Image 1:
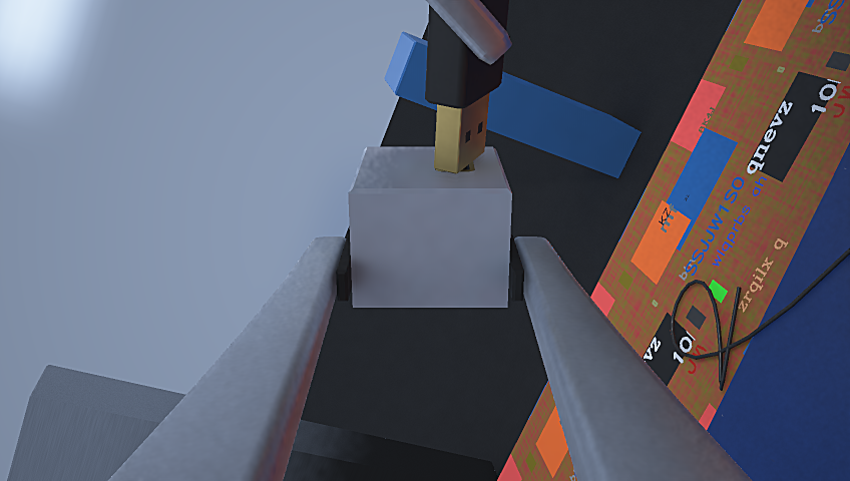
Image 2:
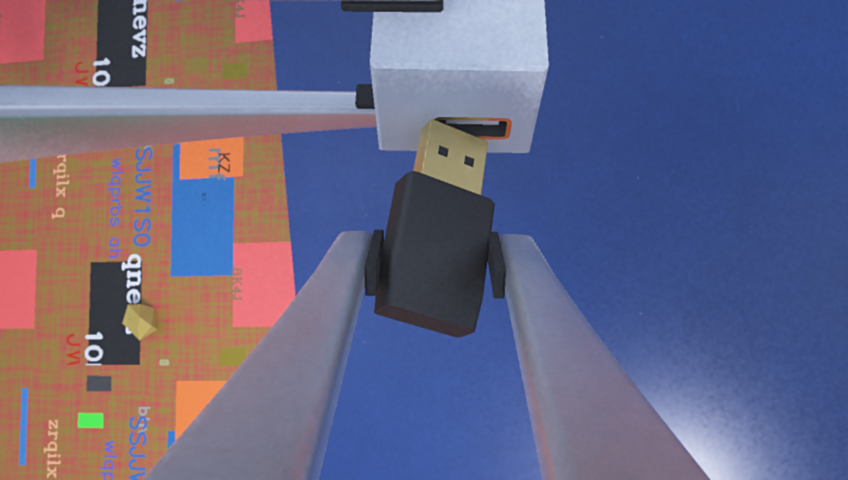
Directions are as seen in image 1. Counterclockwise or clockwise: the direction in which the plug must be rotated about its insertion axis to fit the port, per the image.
counterclockwise
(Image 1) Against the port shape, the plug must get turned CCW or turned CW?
CCW
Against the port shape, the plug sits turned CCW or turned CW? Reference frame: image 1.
CW
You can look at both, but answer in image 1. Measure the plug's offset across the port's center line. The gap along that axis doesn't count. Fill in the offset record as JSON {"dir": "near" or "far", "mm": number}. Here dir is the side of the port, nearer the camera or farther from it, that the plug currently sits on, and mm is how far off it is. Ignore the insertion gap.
{"dir": "near", "mm": 3.1}
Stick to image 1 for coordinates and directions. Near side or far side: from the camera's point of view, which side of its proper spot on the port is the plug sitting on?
Near side
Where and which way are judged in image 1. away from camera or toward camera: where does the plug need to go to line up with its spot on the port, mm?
away from camera, 3.1 mm
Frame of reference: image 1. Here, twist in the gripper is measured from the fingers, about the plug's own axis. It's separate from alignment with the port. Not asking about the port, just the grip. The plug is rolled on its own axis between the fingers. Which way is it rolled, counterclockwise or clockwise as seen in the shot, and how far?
Clockwise, 26°
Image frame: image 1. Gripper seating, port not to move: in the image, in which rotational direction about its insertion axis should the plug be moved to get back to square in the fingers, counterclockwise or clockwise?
Counterclockwise
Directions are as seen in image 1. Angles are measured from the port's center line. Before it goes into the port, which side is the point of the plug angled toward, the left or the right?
It's angled toward the left.
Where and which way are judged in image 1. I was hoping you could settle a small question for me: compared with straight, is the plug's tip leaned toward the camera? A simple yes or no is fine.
No
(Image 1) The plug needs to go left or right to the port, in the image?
Left
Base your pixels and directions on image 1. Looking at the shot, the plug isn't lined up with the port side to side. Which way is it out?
Right
